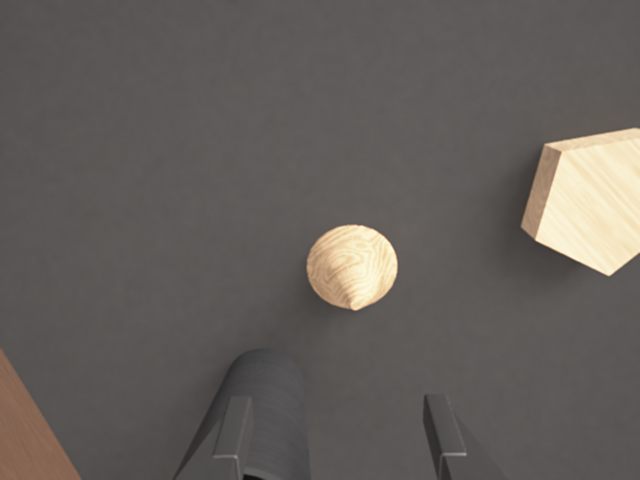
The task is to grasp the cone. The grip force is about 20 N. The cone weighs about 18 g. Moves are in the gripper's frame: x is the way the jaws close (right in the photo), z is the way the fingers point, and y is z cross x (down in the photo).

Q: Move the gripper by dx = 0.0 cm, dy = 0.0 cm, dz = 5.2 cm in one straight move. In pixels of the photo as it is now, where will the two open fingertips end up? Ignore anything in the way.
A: (269, 335) and (403, 332)

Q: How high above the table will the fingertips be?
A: 4.7 cm

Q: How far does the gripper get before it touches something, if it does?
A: All the way

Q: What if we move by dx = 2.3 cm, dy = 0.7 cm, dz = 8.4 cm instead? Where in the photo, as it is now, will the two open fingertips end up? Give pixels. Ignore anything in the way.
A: (320, 314) and (438, 312)

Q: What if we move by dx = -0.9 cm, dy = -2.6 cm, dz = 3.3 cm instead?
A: (238, 304) and (389, 301)
